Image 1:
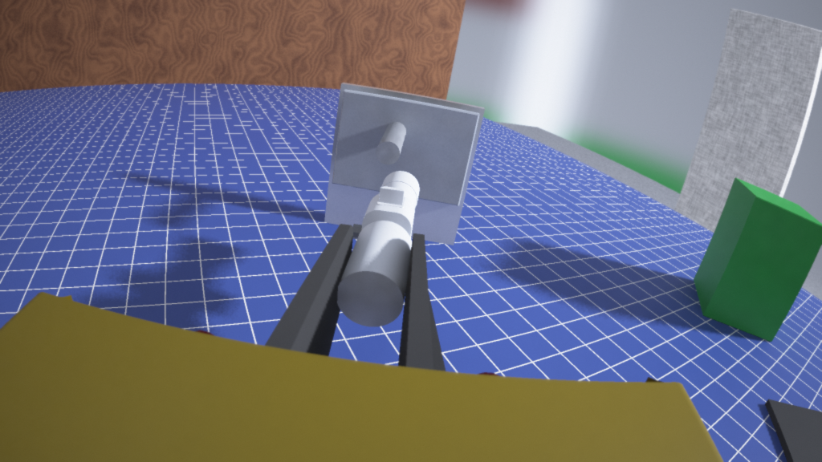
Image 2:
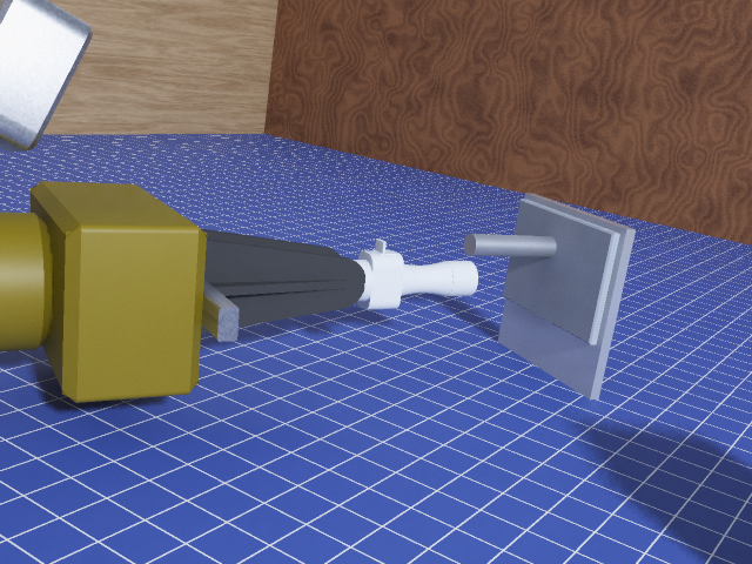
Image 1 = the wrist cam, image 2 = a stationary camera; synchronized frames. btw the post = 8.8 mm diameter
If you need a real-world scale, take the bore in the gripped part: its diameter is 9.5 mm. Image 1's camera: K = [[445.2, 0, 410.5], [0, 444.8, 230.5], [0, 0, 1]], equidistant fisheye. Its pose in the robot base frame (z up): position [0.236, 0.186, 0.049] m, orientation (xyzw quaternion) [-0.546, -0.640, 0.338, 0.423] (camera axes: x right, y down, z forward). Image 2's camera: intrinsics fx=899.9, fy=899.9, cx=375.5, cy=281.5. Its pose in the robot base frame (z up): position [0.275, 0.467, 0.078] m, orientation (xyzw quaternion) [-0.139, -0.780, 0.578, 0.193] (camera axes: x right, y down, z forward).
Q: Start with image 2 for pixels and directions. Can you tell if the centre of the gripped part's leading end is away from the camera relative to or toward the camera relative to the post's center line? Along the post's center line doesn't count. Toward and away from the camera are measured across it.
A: toward
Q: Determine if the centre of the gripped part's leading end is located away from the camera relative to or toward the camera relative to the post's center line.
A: toward
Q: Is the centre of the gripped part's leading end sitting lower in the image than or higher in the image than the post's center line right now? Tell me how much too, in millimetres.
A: 13.1 mm lower
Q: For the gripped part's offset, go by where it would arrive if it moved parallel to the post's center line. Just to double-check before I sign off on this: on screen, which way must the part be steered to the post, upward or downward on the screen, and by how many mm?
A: Upward, 13.1 mm
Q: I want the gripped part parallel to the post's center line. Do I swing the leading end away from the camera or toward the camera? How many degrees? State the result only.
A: 2° away
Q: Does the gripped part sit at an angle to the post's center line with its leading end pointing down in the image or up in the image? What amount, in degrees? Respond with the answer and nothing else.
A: 1° up
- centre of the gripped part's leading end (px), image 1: (400, 188)
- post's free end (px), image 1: (387, 153)
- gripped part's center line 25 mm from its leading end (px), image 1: (392, 216)
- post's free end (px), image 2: (469, 244)
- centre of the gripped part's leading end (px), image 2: (469, 278)
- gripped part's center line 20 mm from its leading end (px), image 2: (424, 279)
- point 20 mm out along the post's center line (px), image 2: (426, 243)
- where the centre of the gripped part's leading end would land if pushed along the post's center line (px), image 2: (474, 278)
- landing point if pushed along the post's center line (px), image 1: (401, 186)
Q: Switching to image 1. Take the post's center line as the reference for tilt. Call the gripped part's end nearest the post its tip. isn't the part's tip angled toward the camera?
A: yes
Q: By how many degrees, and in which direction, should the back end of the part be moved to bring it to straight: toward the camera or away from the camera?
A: 2°, toward the camera
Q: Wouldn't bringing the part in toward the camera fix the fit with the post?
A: Yes
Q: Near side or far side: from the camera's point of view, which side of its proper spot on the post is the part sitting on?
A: Far side
